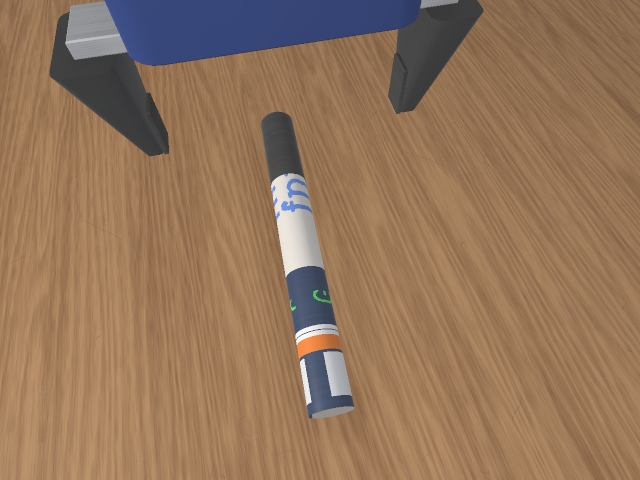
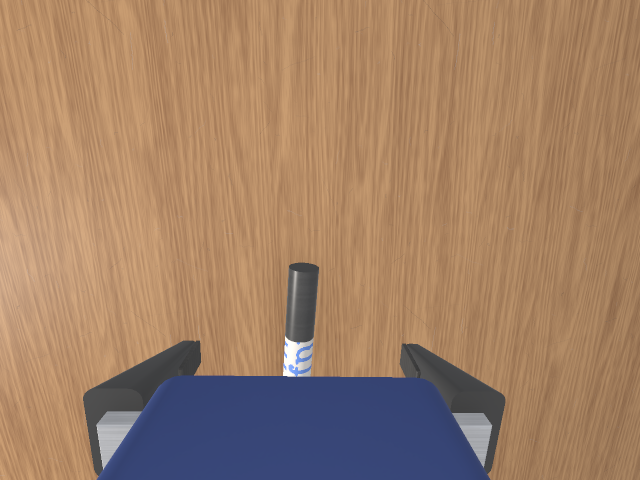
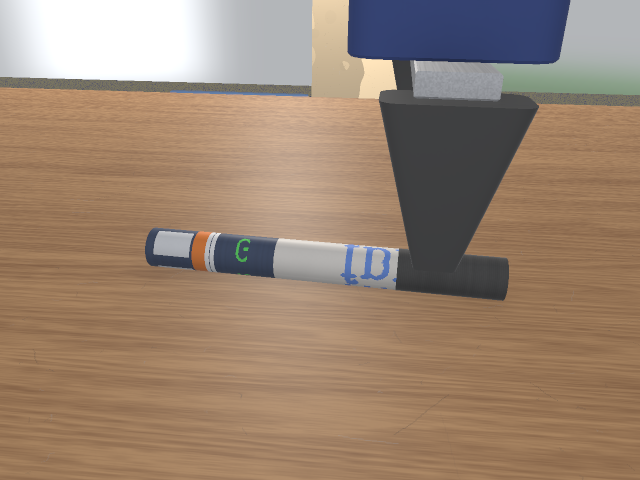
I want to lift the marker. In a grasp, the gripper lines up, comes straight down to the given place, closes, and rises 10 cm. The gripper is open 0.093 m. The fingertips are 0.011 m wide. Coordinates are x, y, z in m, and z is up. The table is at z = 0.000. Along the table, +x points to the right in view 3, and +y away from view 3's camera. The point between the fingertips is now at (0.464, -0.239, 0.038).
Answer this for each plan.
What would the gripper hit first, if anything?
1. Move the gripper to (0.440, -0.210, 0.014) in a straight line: Nothing
